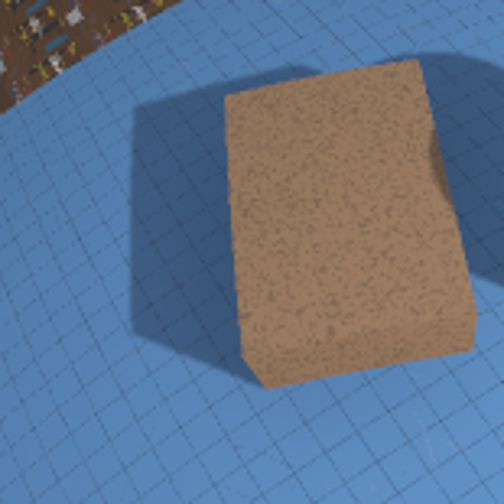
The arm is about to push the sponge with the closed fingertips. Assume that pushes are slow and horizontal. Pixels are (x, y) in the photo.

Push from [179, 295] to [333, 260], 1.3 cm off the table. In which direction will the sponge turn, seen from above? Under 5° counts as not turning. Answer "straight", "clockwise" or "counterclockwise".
counterclockwise
